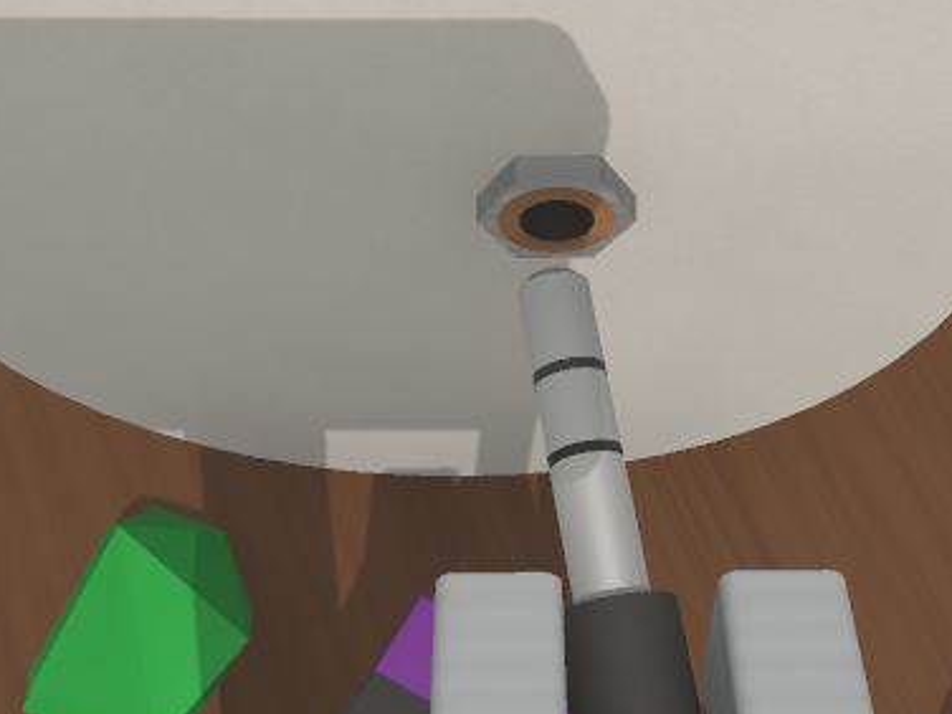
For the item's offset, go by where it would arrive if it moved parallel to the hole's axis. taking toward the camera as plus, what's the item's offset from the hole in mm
-4 mm
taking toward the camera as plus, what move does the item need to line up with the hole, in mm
+4 mm
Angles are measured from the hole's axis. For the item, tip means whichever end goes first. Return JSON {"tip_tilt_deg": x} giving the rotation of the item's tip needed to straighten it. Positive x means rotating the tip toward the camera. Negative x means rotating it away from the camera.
{"tip_tilt_deg": -4}
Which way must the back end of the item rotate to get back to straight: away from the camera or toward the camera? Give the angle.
Toward the camera, 4°
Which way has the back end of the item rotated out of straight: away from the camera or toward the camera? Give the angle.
Away from the camera, 4°
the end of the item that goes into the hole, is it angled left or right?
left
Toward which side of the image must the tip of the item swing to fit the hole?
Right
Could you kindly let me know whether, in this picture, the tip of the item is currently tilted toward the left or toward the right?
The tip is tilted toward the left.
